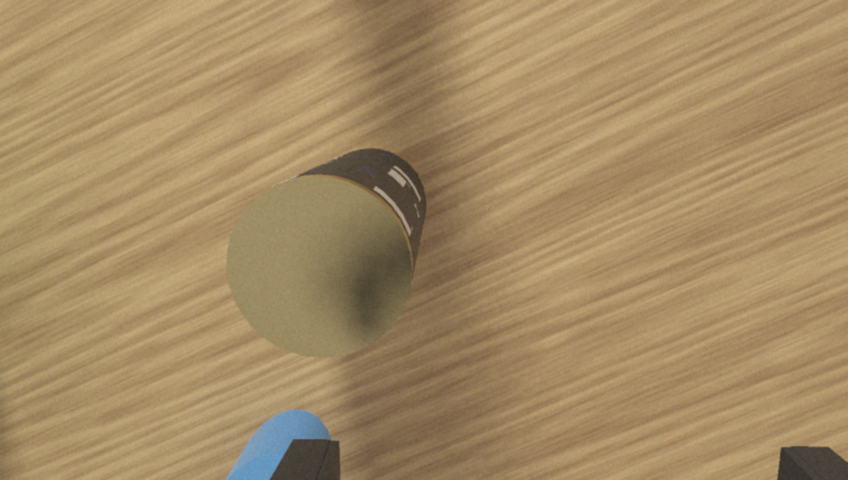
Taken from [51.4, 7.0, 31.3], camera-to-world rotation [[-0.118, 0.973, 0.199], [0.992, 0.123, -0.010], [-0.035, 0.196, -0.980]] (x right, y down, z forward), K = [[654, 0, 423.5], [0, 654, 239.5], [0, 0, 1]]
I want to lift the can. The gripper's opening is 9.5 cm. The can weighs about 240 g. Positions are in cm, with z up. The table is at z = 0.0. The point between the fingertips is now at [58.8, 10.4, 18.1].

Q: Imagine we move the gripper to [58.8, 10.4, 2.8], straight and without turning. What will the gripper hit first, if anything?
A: The can

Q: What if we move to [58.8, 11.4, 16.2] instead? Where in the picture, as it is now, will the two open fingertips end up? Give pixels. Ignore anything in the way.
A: [396, 430] and [782, 435]
